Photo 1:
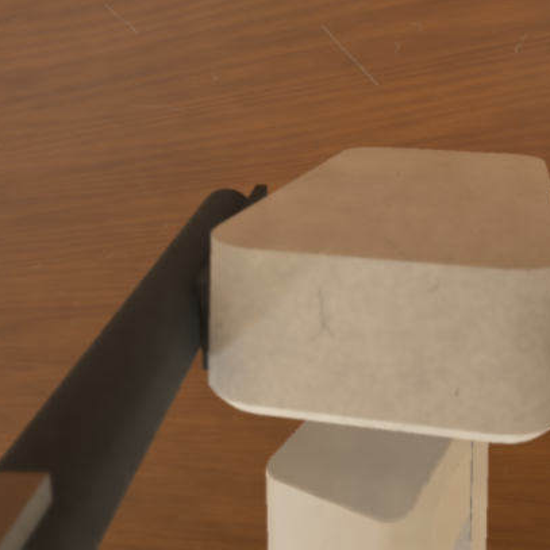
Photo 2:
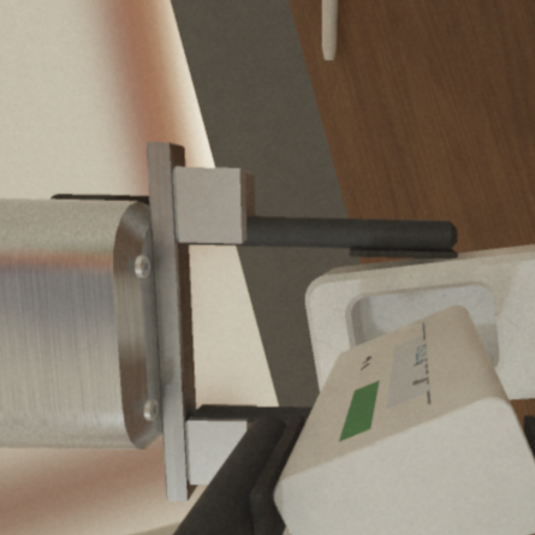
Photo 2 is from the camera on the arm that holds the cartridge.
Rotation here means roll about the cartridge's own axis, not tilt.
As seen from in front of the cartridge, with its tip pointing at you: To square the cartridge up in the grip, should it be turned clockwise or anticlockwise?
Anticlockwise
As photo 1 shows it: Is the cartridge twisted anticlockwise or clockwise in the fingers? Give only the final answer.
Clockwise
